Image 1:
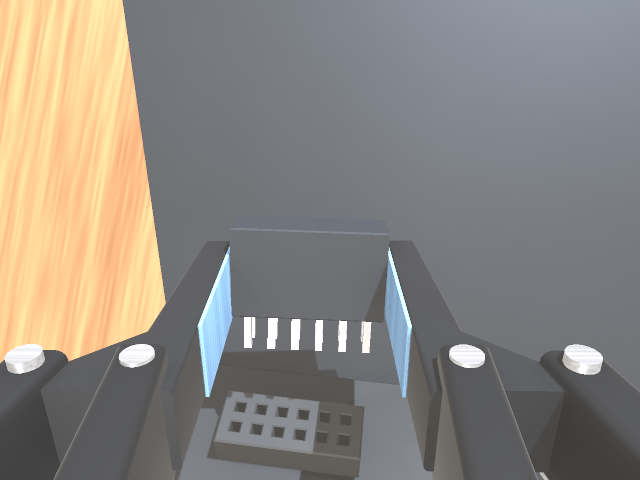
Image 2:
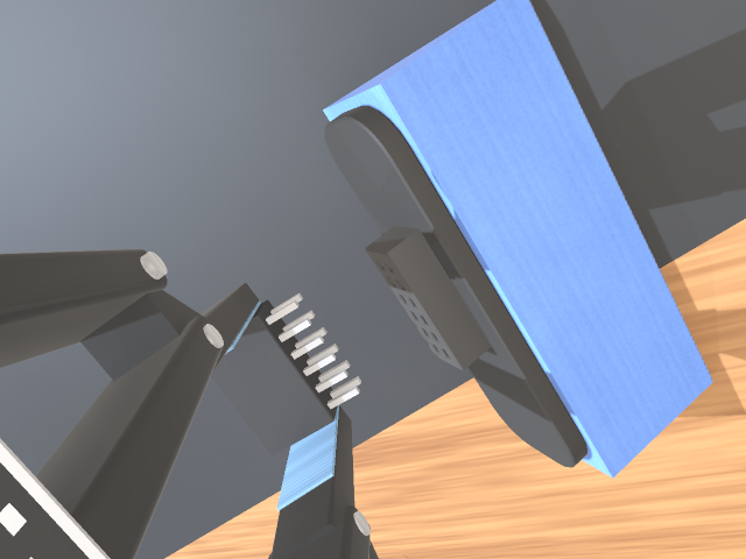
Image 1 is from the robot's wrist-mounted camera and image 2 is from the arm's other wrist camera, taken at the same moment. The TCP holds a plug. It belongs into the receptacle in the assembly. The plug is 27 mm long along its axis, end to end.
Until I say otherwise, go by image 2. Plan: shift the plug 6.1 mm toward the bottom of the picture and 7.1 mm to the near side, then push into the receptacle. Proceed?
Not yet. Swing the plug's back end 8° toward the bottom of the picture and 25° to the near side, pivoting on its leading end. Roll it 6° clockwise, as seen from its back end. Then make that move, and push it straight in.
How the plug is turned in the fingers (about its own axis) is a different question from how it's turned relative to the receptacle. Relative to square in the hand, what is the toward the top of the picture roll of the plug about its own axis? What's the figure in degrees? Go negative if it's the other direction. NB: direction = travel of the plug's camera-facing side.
-1
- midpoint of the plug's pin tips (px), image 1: (307, 343)
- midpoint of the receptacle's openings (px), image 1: (290, 422)
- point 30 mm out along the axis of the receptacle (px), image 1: (284, 344)
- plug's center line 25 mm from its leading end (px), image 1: (310, 234)
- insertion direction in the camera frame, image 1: [0.01, 0.73, 0.68]
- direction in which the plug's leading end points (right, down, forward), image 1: [-0.03, 0.96, 0.29]
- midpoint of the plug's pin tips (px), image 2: (329, 343)
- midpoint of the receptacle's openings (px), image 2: (412, 309)
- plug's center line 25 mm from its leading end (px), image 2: (245, 391)
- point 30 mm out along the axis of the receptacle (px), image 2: (310, 392)
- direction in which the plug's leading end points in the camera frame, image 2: [0.83, -0.50, -0.23]
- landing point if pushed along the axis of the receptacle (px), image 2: (391, 293)
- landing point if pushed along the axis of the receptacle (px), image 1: (308, 391)
